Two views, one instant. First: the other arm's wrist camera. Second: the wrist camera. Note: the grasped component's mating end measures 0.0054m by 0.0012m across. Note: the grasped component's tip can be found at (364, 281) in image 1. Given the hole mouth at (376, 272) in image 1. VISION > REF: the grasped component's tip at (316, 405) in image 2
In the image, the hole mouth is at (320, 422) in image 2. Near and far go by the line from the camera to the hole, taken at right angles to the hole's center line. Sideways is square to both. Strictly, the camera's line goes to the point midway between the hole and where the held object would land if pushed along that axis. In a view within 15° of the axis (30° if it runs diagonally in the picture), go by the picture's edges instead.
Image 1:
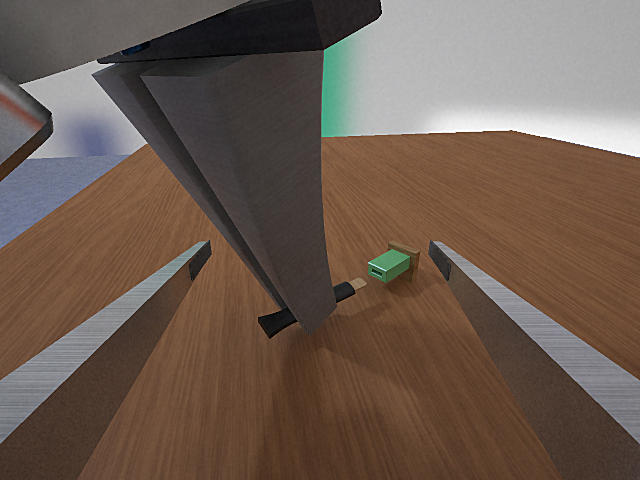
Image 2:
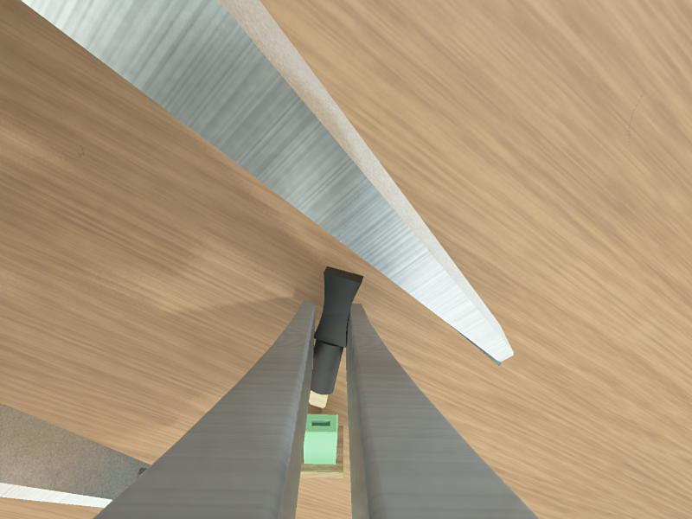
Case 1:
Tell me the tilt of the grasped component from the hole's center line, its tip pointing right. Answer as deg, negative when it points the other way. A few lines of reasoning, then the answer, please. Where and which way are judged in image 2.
Tip at (316, 405)
50 mm back along its center line: (342, 282)
If it were straight, that would be at (318, 281)
The difference has a component of 24.0 px right
At about 4.15 px/mm, that's 24.0 / 4.15 = 5.8 mm
Its rear end leans asin(5.8 / 50) = 7° that way, so its tip points left
=> -7
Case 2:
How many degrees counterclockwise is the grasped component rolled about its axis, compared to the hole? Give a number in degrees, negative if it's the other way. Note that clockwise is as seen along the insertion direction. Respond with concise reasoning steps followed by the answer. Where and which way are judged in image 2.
Across its tip, its midline runs from (310, 403) to (323, 407)
Matched to the hole, that would run from (310, 404) to (323, 405)
So it's rolled about 13° clockwise
=> -13
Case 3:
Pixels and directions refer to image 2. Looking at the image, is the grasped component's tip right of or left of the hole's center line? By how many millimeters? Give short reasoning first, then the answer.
Tip at (316, 405), hole at (320, 422)
Gap along the axis ≈ 11.3 mm
Pushed straight in, it lands at (316, 425)
Its miss has a component of 4.1 px left
Scale that way ≈ 3.0 px/mm
Offset = 4.1 / 3.0 = 1.4 mm
=> Left, 1.4 mm
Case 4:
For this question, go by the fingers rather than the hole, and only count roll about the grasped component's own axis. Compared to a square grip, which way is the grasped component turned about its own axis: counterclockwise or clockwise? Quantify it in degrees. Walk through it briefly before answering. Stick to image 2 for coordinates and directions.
Across its tip, its midline runs from (310, 403) to (323, 407)
Square in the fingers, that would run from (310, 404) to (323, 405)
So it's rolled about 13° clockwise
=> Clockwise, 13°
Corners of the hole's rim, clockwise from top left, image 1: (371, 268), (381, 273), (381, 276), (371, 272)
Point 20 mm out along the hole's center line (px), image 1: (349, 289)
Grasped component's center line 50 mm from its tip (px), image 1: (269, 325)
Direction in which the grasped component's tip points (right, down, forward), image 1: [0.80, -0.27, 0.53]
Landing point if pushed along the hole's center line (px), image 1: (378, 272)
